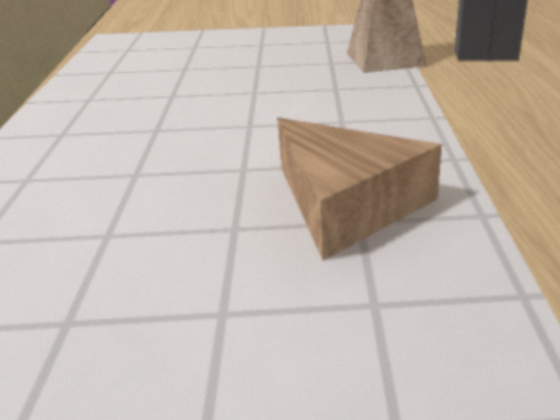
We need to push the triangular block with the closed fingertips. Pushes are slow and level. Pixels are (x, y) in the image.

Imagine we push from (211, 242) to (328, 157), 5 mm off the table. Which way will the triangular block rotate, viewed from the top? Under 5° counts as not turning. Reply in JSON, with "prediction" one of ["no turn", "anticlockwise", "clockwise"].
{"prediction": "clockwise"}
